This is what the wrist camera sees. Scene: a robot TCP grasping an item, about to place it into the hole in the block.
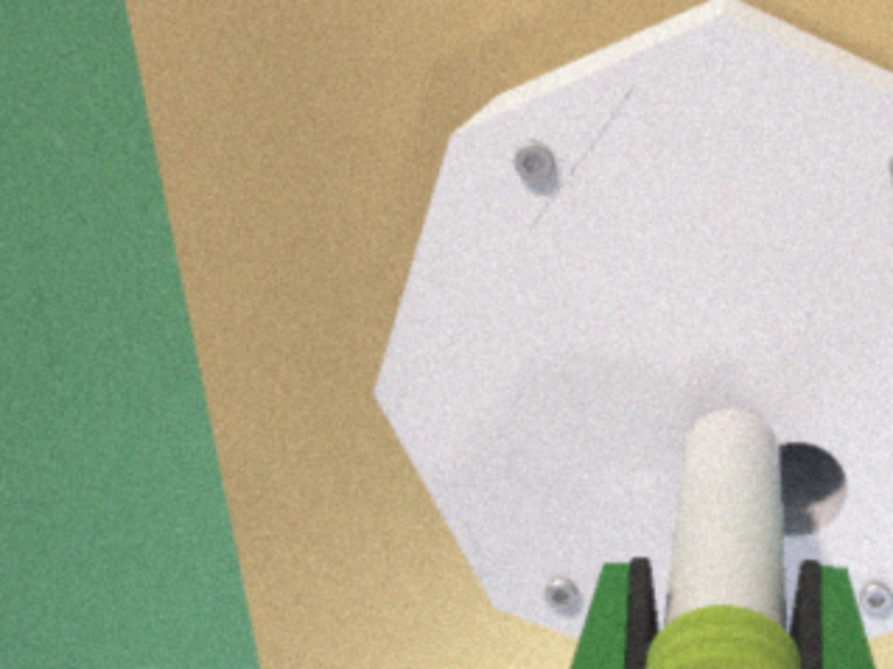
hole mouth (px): (795, 490)
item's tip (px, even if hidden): (731, 450)
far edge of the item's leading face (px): (733, 489)
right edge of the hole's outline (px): (847, 487)
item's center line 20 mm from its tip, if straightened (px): (730, 523)
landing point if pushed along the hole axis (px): (731, 440)
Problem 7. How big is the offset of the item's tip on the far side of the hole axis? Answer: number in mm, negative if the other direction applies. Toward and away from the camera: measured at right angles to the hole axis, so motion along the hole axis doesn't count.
-7
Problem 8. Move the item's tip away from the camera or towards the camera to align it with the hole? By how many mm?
7 mm away
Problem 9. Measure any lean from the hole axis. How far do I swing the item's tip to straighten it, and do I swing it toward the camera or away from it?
2.0°, away from the camera
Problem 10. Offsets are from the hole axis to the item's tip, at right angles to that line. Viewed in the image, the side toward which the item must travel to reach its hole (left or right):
Right
